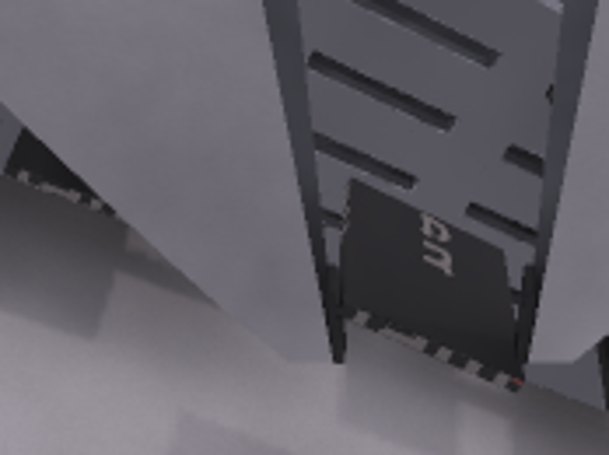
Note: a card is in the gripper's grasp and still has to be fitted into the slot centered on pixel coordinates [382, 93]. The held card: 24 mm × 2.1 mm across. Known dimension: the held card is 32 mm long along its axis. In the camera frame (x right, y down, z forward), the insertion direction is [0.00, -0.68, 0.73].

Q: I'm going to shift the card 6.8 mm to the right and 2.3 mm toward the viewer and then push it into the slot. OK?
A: No. That move goes the wrong way. Tilt the card's back end 10 degrees away from the viewer, pivoting on its leading end. Shift the card 6.8 mm to the left and 2.3 mm toward the viewer. Then push it straight in.

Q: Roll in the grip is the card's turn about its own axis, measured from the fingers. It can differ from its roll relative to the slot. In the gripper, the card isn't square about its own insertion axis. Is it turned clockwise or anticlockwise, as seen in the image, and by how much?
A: clockwise, 29°
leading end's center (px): x=425, y=219
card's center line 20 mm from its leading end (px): x=429, y=294
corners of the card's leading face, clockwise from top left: x=351, y=176, x=503, y=249, x=496, y=260, x=344, y=188
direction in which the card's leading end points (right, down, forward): [-0.03, -0.55, 0.83]
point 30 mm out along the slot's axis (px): x=376, y=210
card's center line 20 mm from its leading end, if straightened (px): x=425, y=316
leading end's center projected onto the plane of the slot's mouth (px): x=426, y=108
